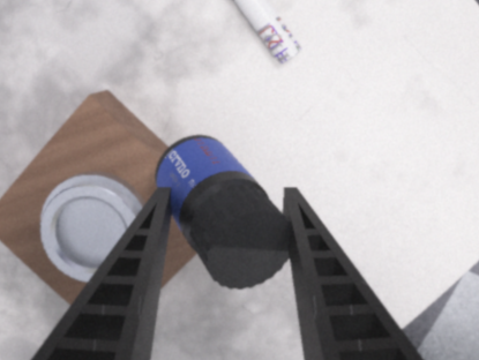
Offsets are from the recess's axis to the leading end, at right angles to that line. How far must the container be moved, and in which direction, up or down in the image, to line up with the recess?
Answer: 26.8 mm down
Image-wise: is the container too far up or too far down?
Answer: Too far up
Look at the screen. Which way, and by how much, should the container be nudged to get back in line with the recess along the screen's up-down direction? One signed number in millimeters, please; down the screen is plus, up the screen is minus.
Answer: +26.8 mm
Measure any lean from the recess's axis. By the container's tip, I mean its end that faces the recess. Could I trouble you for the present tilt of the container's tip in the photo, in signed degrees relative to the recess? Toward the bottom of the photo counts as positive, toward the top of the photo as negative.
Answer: -16°
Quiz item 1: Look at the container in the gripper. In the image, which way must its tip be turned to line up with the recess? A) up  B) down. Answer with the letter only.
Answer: B
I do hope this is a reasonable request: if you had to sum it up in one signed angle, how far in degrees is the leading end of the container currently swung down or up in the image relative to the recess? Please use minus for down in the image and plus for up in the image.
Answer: +16°
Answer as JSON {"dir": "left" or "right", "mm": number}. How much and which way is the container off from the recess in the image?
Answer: {"dir": "right", "mm": 35.8}
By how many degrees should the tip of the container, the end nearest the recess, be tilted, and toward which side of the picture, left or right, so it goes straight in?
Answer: 22° to the right
